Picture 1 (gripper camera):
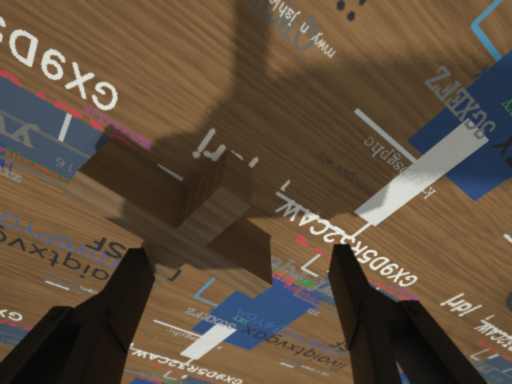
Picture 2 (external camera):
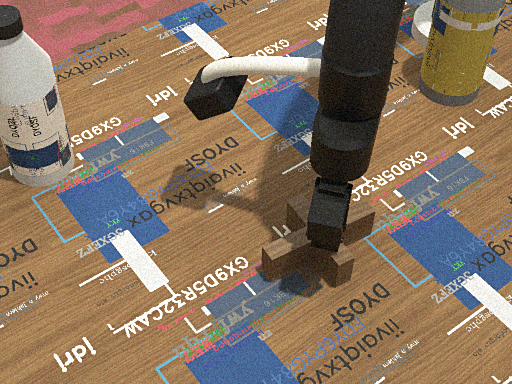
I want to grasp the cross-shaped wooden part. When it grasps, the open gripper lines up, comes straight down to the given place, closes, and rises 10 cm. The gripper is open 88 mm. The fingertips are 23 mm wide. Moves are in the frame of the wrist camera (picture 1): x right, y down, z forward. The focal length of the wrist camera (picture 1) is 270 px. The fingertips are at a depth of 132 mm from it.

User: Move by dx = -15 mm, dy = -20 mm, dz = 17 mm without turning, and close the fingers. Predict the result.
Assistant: It's held firmly, and lifts cleanly.

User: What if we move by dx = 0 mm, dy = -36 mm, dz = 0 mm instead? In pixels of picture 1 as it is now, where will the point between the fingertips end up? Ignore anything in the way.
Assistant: [239, 189]

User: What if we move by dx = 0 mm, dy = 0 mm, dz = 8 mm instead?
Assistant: [240, 258]
